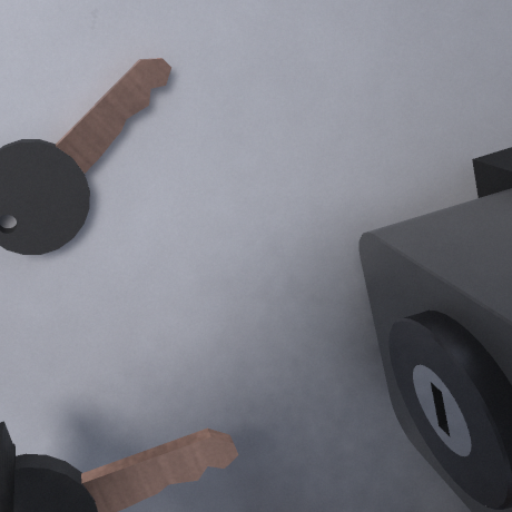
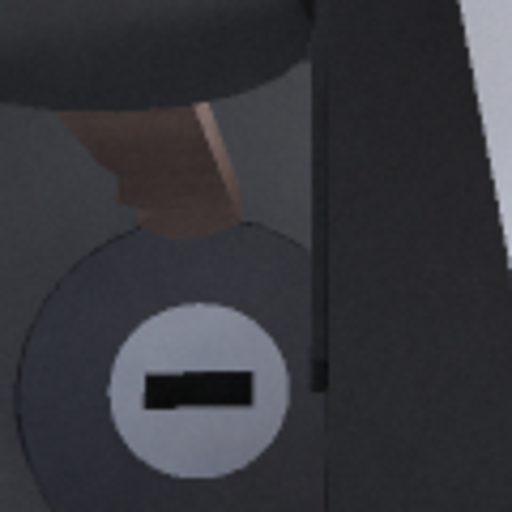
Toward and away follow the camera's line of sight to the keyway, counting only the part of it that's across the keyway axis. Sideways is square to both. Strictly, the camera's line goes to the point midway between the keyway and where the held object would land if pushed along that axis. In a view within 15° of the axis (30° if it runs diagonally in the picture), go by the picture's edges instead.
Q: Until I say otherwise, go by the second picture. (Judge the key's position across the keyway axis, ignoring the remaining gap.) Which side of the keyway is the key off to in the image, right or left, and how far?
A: Right, 0.6 mm
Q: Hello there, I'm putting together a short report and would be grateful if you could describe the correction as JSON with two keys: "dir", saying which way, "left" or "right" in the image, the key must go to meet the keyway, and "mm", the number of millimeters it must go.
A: {"dir": "left", "mm": 0.6}
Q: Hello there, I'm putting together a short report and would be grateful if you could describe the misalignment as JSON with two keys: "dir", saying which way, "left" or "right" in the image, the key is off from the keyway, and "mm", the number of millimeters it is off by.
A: {"dir": "right", "mm": 0.6}
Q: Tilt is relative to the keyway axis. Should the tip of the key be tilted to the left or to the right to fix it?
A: The tip should be tilted to the left.
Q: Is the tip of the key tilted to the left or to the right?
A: The tip is tilted to the right.
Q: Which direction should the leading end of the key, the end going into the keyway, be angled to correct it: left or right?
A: left
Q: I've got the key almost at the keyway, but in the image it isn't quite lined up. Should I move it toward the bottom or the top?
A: bottom
